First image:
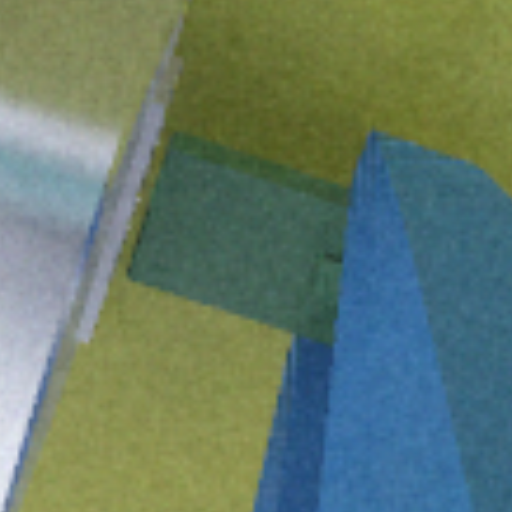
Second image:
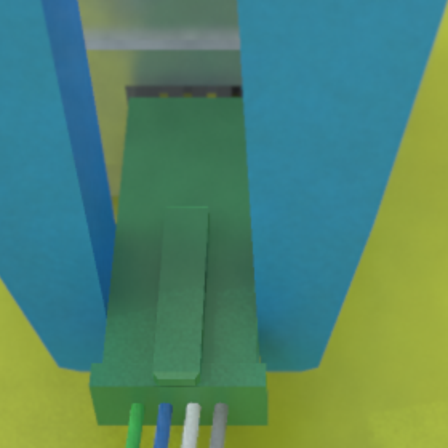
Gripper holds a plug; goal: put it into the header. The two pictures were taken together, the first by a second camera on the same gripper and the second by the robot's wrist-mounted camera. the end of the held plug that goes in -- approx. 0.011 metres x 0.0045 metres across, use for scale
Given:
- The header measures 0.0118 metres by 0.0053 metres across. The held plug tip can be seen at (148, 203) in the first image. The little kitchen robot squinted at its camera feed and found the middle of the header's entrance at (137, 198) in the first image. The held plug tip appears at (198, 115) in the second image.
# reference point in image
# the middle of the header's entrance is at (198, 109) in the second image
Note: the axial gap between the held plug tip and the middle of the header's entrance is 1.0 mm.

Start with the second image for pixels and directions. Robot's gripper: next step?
It's lined up and straight, so slide it straight in.
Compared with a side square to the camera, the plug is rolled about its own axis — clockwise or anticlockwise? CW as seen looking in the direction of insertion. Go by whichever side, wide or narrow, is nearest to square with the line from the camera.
Anticlockwise
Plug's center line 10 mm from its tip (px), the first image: (274, 245)
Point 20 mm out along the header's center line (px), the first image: (386, 281)
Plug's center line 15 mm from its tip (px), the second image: (189, 254)
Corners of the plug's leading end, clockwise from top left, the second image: (129, 94), (264, 94), (265, 134), (134, 134)
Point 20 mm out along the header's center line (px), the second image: (187, 297)
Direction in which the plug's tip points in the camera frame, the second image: [0.00, -0.84, 0.55]
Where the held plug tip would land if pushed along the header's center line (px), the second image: (198, 106)
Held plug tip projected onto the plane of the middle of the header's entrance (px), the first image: (136, 199)
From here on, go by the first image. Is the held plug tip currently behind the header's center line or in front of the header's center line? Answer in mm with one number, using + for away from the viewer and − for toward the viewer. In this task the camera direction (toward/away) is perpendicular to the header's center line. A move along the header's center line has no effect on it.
-0.3
